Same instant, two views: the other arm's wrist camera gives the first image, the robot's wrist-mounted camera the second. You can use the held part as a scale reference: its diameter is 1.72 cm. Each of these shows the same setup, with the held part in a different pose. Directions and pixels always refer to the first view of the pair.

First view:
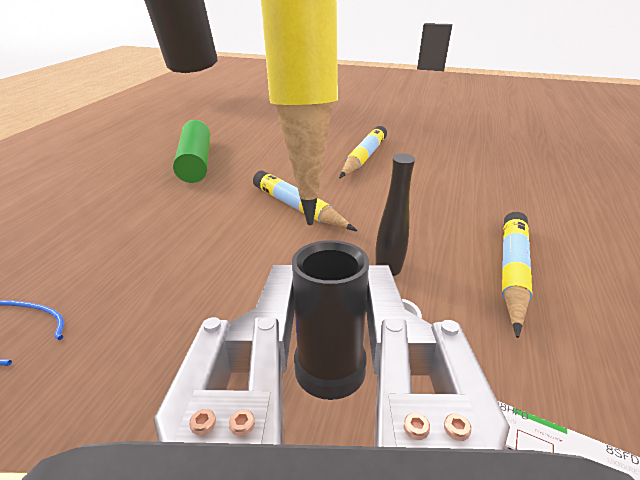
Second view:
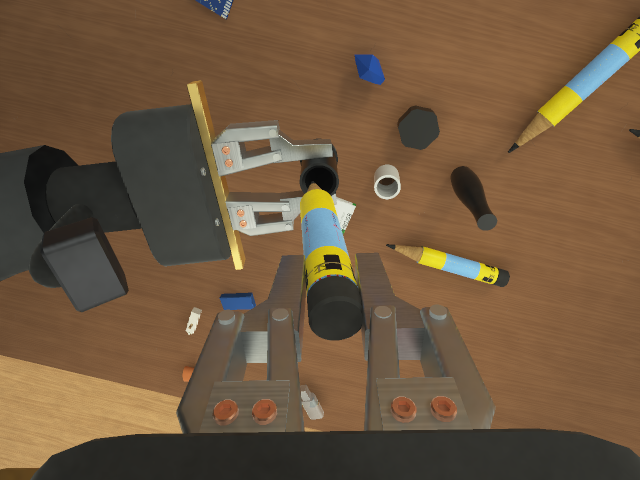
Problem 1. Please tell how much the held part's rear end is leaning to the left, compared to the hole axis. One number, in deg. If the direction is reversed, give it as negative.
+1
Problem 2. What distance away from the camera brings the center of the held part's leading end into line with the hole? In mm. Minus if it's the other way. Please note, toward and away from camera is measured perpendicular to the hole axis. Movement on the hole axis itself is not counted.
+3.2
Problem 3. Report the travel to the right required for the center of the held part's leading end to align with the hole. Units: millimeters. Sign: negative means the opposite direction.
+6.1
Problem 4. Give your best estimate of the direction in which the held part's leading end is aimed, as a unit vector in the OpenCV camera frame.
[0.03, 0.89, 0.45]

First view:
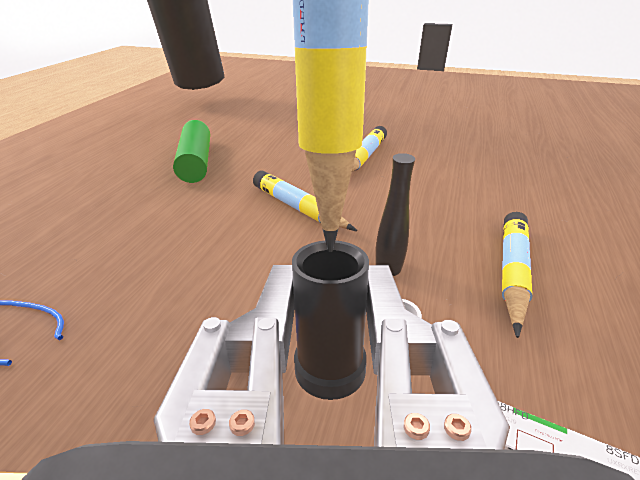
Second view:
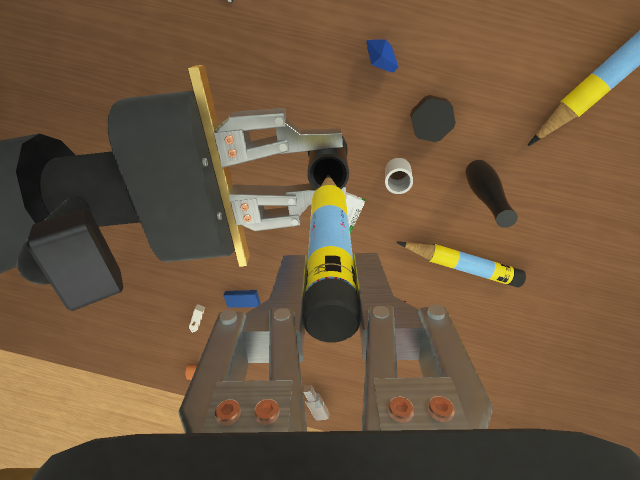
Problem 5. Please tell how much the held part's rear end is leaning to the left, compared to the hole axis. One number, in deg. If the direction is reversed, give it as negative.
0
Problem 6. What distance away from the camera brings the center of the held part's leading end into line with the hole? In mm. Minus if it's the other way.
0.0
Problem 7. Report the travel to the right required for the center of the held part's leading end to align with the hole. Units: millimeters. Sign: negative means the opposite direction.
0.0
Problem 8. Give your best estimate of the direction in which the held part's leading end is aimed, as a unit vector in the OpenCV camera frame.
[0.01, 0.86, 0.51]
